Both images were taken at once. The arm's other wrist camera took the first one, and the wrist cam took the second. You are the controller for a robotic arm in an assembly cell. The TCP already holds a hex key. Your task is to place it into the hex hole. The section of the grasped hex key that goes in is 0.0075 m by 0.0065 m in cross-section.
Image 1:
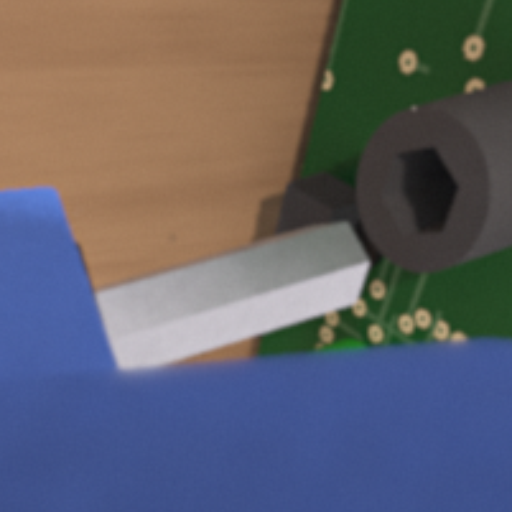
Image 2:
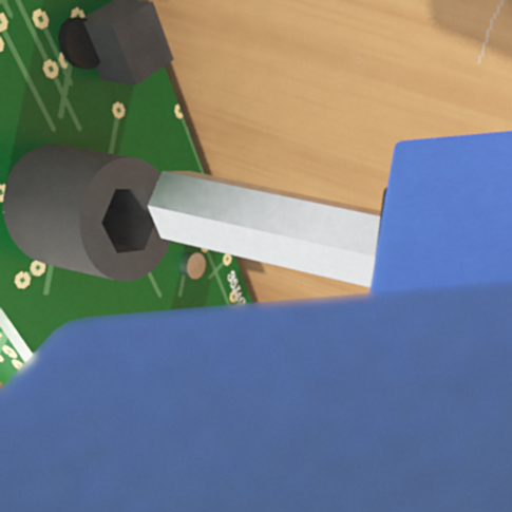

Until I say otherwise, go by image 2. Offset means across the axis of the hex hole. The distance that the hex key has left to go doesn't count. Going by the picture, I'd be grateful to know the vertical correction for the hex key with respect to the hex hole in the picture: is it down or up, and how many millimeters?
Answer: Down, 2.6 mm

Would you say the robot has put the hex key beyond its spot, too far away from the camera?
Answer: No
